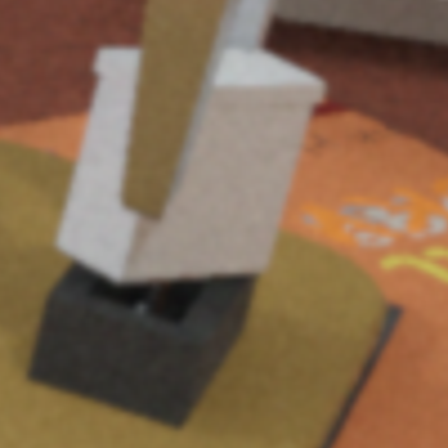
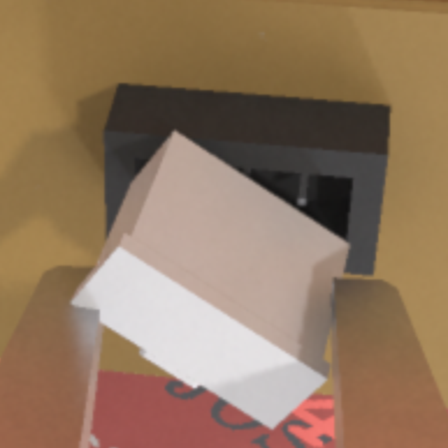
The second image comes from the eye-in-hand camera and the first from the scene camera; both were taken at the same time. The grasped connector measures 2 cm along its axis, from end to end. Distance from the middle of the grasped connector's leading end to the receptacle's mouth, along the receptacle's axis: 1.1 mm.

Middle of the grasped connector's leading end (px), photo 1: x=162, y=261
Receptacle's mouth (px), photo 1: x=159, y=272
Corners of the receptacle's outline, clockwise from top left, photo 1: x=140, y=221, x=229, y=250, x=180, y=325, x=86, y=294
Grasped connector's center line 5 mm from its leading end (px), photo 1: x=175, y=212
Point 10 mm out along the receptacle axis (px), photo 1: x=184, y=176
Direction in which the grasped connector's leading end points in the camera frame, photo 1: [-0.27, 0.89, 0.37]
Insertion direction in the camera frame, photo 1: [-0.27, 0.85, 0.46]
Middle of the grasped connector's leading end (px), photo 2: x=240, y=211
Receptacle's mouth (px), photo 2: x=240, y=204
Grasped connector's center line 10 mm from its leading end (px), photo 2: x=219, y=274
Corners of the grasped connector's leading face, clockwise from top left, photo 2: x=175, y=128, x=350, y=242, x=301, y=290, x=132, y=181
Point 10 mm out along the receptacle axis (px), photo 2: x=230, y=267
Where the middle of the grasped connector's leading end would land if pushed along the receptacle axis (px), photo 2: x=241, y=205
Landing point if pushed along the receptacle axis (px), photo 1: x=159, y=272
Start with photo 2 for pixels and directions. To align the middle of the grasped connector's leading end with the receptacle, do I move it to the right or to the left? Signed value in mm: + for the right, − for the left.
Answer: 0
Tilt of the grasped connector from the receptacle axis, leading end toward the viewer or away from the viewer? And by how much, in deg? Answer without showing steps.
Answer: Toward, 0.9°
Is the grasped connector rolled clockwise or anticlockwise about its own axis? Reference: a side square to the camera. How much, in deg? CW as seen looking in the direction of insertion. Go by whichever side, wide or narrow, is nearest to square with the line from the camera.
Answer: Clockwise, 19.2°
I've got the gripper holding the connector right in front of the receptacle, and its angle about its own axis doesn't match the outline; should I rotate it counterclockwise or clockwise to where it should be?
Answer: Rotate it 31.2° counterclockwise.
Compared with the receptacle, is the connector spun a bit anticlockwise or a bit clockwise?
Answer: clockwise
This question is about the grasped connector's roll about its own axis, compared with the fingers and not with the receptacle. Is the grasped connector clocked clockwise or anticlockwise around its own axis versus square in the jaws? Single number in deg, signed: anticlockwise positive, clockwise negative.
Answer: -31.1
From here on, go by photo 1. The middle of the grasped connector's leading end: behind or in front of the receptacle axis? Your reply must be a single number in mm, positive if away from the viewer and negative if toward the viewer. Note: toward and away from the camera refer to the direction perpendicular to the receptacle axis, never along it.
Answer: 0
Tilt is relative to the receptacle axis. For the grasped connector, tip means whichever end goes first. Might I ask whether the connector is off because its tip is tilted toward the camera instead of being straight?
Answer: Yes
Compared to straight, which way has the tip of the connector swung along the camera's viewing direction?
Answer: Toward the camera
